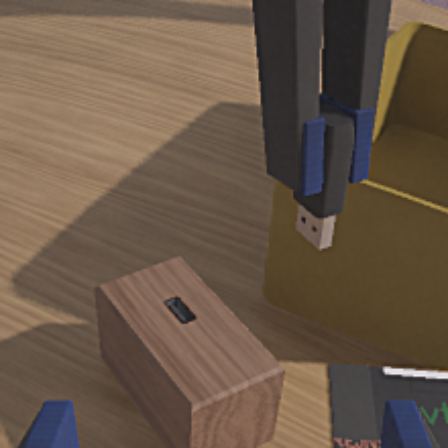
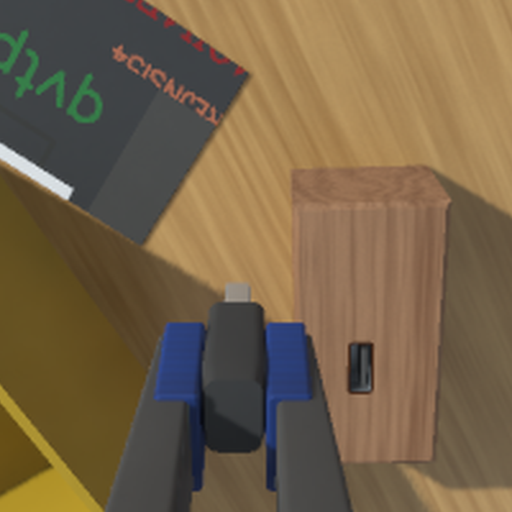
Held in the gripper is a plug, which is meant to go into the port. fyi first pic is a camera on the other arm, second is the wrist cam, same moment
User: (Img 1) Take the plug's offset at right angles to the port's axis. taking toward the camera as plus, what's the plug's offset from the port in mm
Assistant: +9 mm
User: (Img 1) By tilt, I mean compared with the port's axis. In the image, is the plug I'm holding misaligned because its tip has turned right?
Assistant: Yes
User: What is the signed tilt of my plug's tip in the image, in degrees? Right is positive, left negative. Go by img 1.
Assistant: 2°
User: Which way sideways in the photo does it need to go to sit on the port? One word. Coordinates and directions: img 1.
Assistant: left
